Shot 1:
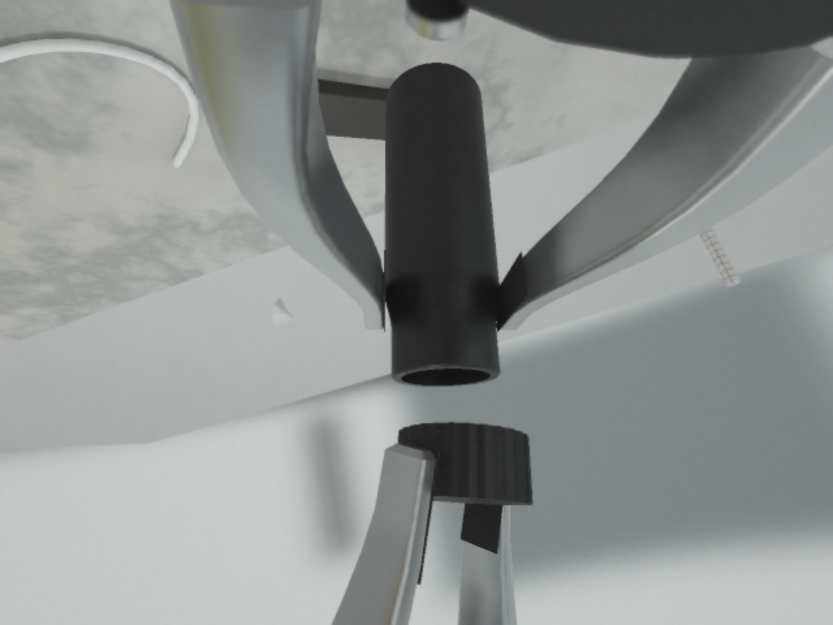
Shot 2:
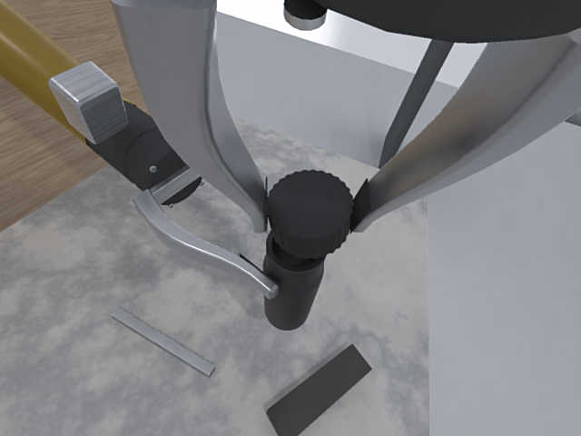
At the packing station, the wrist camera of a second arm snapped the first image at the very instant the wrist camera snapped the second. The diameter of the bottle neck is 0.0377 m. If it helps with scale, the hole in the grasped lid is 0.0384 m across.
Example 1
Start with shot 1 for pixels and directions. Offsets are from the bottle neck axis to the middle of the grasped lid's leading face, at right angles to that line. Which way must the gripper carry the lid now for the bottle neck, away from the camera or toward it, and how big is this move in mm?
Toward the camera, 4 mm.

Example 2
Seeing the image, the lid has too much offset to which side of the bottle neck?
The right

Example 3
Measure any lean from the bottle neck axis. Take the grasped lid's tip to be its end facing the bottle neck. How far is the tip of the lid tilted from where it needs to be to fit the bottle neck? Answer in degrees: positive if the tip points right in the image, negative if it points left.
+3.9°

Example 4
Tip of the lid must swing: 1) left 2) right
1

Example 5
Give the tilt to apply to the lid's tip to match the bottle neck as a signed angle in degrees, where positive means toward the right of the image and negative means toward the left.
-3.9°

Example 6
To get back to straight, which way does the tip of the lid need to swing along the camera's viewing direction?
Toward the camera

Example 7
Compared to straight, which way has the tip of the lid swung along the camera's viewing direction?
Away from the camera

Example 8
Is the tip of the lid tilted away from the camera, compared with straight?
Yes
